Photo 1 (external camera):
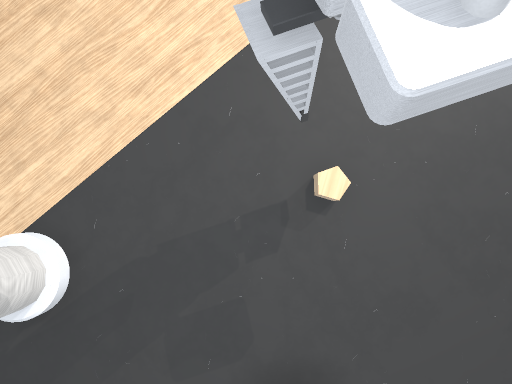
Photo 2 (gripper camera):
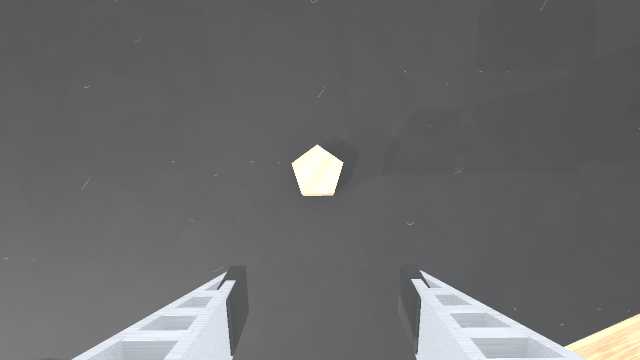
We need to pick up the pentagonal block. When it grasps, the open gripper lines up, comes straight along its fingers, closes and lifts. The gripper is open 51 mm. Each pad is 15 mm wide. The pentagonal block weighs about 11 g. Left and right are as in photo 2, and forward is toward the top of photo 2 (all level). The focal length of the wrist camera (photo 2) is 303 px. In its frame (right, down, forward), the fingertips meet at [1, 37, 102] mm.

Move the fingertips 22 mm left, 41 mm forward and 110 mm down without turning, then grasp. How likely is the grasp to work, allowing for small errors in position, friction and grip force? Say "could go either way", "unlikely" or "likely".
unlikely
